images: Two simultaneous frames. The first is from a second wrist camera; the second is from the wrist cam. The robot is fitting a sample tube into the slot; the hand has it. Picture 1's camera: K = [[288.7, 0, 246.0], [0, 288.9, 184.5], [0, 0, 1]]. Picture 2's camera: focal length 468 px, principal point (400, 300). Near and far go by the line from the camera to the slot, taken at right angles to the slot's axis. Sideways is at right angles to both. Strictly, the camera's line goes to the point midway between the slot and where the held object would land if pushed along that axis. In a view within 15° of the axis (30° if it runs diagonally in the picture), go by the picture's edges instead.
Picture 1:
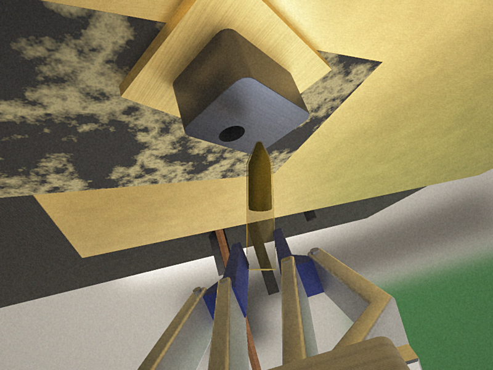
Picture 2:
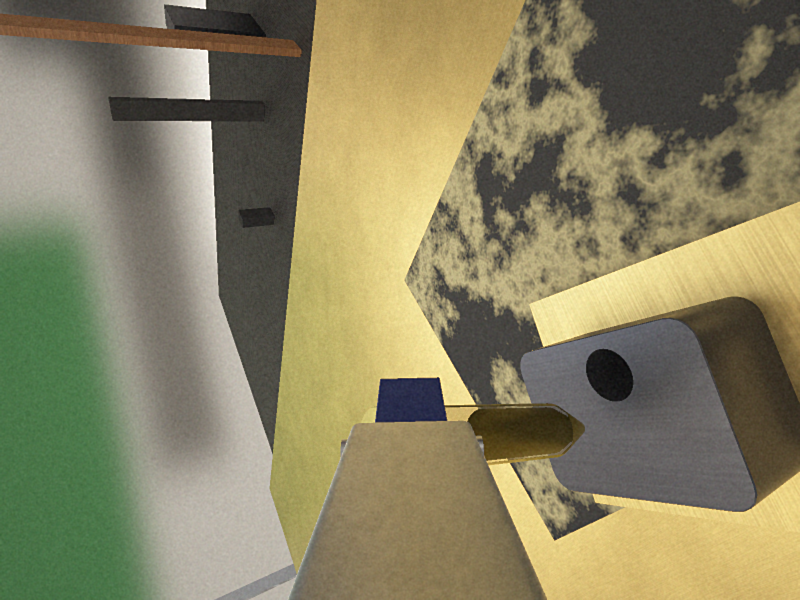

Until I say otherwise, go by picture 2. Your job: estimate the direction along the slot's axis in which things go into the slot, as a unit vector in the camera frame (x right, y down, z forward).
[0.86, -0.18, 0.48]
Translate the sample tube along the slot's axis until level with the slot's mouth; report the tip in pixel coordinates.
(606, 416)
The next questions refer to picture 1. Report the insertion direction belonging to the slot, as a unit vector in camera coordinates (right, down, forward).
[-0.29, -0.89, 0.36]
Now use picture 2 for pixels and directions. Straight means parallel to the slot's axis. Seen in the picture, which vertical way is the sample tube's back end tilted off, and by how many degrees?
Up, 12.1°
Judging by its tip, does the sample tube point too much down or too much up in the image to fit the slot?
down
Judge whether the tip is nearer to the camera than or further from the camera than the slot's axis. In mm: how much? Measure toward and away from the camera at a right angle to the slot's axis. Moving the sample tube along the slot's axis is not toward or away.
11.7 mm further
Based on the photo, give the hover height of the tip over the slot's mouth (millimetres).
16.6
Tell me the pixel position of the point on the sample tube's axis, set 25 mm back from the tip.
(538, 430)
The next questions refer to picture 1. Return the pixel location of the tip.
(259, 142)
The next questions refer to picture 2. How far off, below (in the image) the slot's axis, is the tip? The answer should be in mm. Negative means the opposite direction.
14.6
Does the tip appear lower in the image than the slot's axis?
yes
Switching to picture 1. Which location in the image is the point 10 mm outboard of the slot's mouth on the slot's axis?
(235, 144)
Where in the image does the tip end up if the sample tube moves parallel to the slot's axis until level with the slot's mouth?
(252, 125)
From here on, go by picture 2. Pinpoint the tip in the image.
(579, 428)
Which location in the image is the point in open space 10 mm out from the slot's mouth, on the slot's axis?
(592, 381)
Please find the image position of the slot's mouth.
(608, 375)
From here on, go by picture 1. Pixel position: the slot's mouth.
(231, 134)
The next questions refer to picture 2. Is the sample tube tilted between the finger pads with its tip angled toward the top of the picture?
no
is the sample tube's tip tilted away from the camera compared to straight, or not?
yes
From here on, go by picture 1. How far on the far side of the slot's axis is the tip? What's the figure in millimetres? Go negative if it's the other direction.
-2.0
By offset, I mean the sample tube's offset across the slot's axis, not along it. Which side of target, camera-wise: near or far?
Near.
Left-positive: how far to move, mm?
18.6 mm
